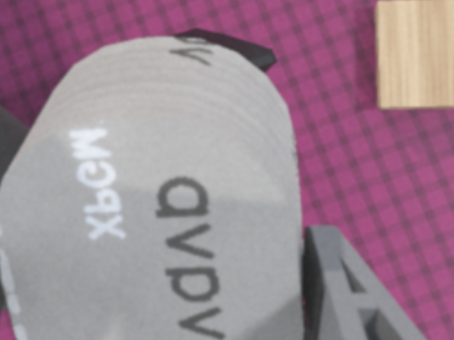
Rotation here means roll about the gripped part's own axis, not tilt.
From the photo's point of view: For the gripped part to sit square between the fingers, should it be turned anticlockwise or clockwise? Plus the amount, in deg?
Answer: clockwise, 8 degrees
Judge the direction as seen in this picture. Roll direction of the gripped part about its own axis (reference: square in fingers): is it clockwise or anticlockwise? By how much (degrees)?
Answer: anticlockwise, 8 degrees
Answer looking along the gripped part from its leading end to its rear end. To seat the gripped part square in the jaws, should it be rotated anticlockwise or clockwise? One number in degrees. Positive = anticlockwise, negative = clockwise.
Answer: 8
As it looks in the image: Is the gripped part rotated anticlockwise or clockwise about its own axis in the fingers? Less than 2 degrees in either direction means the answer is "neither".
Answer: anticlockwise
